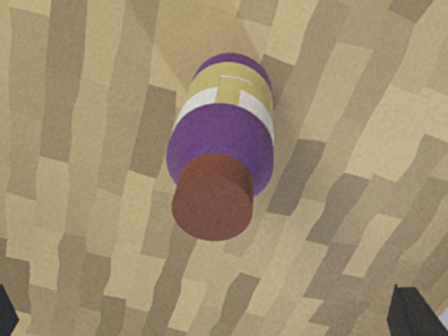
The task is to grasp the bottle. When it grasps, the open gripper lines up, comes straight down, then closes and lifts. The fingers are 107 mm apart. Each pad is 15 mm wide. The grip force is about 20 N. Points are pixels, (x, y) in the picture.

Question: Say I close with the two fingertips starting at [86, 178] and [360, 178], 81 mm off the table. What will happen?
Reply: It's held firmly, and lifts cleanly.
